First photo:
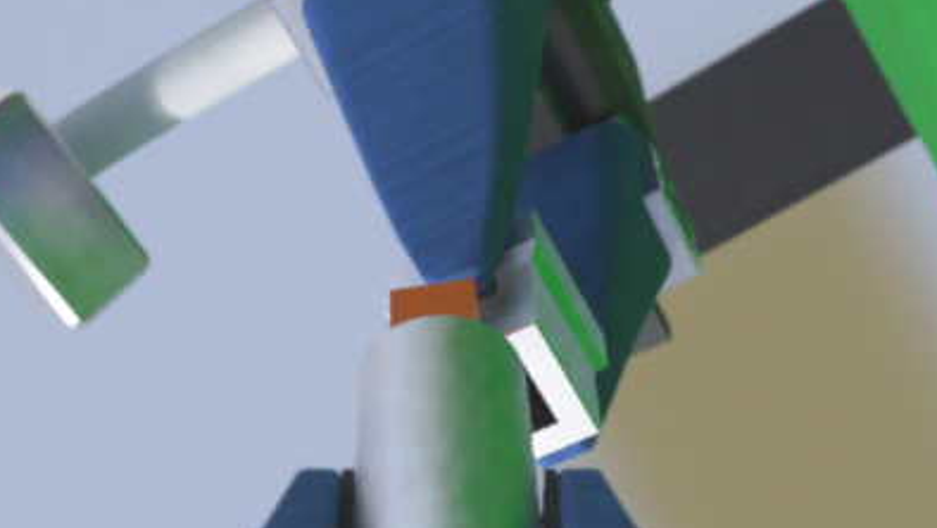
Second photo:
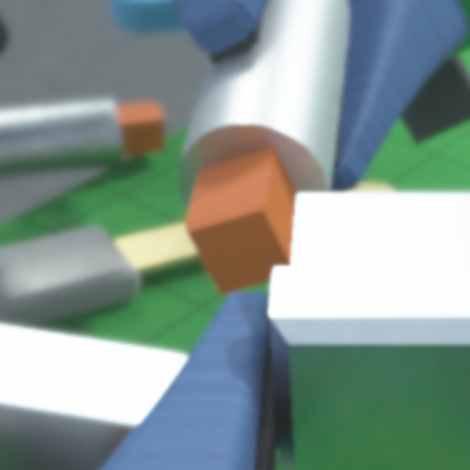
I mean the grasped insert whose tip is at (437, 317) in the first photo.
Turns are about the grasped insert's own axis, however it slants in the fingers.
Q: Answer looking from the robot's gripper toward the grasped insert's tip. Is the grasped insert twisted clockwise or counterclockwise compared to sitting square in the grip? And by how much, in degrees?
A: 8° counterclockwise
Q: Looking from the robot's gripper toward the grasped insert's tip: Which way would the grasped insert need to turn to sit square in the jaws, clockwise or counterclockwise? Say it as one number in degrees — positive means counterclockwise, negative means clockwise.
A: -8
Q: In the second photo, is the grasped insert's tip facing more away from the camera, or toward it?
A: toward
